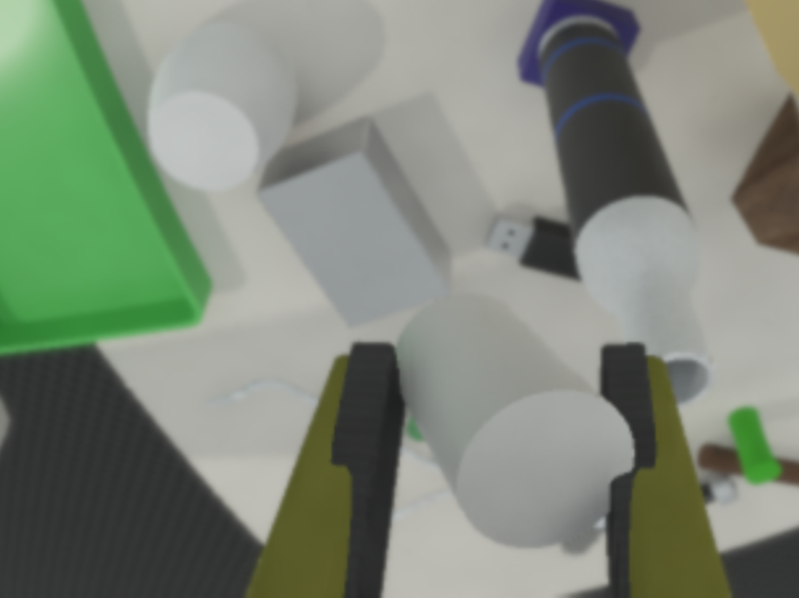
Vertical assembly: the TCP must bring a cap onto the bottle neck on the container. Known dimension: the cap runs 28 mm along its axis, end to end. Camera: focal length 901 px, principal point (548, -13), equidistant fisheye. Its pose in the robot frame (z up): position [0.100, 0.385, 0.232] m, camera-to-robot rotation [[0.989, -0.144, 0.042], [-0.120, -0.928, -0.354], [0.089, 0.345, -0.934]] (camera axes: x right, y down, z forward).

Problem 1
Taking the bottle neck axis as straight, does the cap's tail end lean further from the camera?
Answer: no
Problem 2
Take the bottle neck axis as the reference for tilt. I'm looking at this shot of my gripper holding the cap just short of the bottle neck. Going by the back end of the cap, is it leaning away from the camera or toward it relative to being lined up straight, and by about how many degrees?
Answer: Toward the camera, 17°
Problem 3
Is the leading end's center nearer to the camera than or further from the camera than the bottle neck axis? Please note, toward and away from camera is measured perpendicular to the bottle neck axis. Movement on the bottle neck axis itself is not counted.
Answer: nearer
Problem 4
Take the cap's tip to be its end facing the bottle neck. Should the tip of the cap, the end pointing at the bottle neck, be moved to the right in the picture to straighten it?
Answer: Yes
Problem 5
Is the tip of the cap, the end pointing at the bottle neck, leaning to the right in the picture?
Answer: No
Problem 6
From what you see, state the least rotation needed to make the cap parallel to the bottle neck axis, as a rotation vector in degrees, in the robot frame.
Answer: [17, -18, 0]
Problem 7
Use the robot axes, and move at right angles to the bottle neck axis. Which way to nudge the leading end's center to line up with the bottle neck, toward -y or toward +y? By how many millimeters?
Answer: 30.0 mm -y
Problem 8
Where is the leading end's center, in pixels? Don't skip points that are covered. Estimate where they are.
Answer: (463, 358)
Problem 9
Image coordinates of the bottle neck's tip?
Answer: (676, 382)
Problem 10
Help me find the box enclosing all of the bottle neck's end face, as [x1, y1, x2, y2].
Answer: [635, 353, 716, 409]
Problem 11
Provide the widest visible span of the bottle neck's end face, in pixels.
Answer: 82
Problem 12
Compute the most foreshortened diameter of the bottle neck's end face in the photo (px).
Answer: 54
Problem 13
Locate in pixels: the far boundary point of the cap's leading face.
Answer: (483, 416)
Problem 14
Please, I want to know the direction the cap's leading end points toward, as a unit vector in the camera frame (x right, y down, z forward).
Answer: [-0.35, 0.00, 0.94]
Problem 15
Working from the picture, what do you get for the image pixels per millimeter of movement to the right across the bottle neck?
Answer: 6.5
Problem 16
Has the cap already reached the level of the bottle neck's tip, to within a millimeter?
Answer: no
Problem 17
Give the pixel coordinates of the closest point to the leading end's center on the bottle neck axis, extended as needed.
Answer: (703, 475)
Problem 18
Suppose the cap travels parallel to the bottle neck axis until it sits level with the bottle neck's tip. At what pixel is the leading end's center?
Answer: (461, 260)
